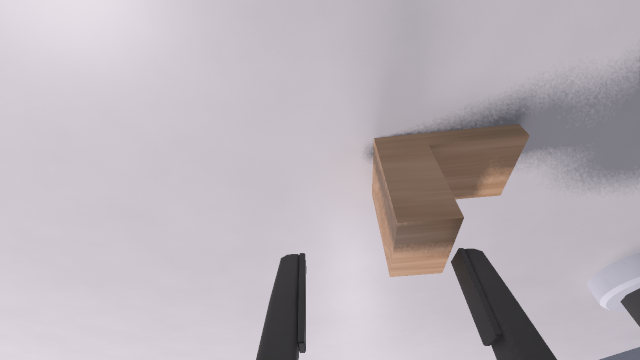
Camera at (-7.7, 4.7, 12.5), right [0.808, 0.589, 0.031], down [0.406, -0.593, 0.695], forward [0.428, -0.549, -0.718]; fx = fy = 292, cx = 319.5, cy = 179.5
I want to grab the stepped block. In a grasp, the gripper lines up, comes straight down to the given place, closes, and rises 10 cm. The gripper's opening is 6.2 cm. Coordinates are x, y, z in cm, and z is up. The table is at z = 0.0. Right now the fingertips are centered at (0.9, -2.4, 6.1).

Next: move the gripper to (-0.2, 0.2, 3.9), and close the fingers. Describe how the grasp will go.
The fingers miss it, and close on air.

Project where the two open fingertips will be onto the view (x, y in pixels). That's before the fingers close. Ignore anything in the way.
(319, 175) and (471, 170)
